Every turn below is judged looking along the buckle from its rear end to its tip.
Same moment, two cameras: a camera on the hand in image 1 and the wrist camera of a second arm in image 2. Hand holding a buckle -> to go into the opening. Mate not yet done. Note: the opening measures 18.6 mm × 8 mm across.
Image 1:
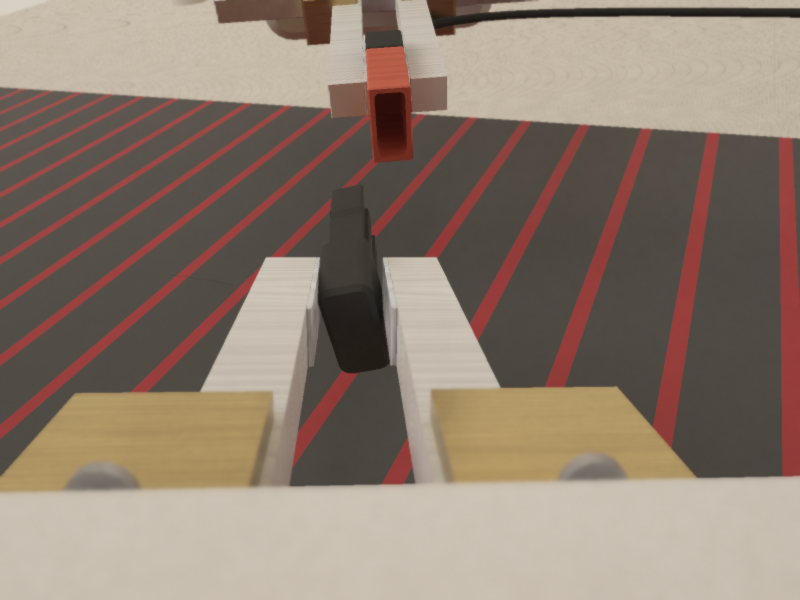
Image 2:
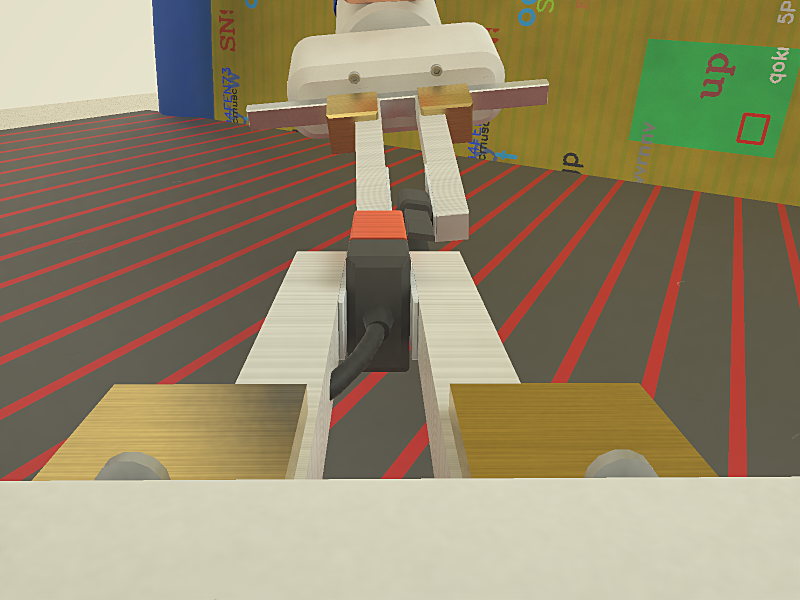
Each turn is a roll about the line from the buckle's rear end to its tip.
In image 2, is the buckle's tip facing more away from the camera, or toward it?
Toward

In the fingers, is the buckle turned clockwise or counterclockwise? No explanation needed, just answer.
Counterclockwise

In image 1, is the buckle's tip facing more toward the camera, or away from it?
Away
